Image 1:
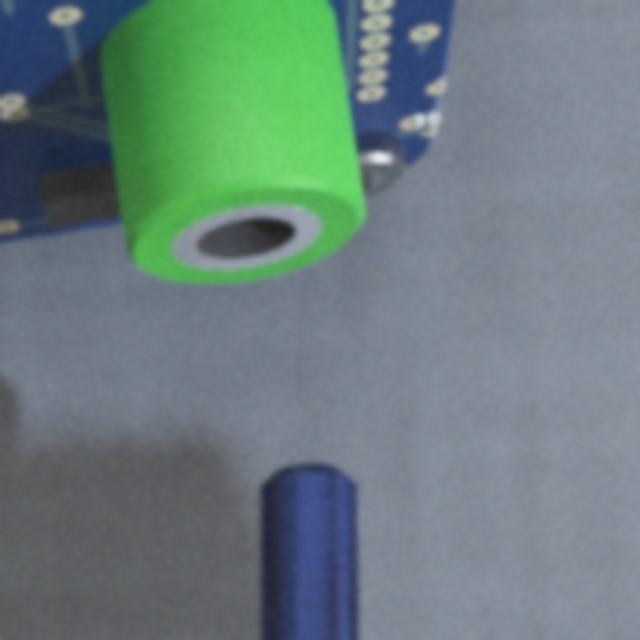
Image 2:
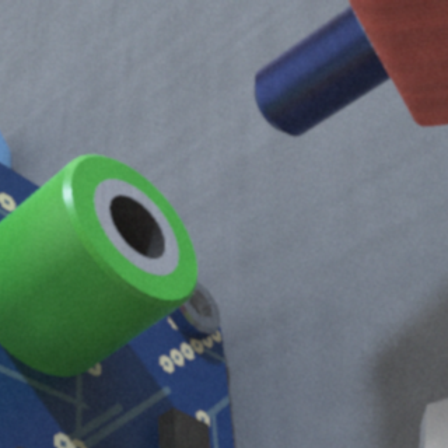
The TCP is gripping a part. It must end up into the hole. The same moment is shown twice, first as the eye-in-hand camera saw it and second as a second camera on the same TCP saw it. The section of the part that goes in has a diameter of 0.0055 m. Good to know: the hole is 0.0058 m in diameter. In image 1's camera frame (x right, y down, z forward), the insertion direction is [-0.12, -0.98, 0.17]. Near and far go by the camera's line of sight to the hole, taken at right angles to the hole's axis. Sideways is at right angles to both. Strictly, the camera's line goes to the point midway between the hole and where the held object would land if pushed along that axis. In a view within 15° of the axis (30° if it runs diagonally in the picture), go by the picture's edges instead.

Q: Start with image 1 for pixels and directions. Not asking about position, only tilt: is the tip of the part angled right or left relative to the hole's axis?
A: right
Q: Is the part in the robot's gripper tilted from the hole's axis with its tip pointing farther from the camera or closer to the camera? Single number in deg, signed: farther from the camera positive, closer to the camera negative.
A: 1
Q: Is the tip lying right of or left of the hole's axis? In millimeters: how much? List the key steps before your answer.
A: Tip at x=308, y=473, hole at x=246, y=238
Gap along the axis ≈ 14.2 mm
Pushed straight in, it lands at x=272, y=233
Its miss has a component of 27.1 px right
Scale that way ≈ 17.61 px/mm
Offset = 27.1 / 17.61 = 1.5 mm
Final answer: 1.5 mm right
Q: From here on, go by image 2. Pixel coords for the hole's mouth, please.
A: x=137, y=227
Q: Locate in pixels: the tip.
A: x=272, y=107
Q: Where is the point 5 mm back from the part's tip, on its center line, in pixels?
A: x=326, y=71
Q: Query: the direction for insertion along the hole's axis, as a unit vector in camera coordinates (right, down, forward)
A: [-0.76, 0.47, 0.44]
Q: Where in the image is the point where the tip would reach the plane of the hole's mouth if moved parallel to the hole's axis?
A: x=137, y=213
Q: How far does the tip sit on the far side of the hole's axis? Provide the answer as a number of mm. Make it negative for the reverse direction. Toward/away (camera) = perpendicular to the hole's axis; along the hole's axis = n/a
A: 1.3
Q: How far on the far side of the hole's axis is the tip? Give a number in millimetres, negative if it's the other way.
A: 1.3
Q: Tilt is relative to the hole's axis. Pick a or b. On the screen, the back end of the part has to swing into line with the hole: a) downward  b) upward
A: b
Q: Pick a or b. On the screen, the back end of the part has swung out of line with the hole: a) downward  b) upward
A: a
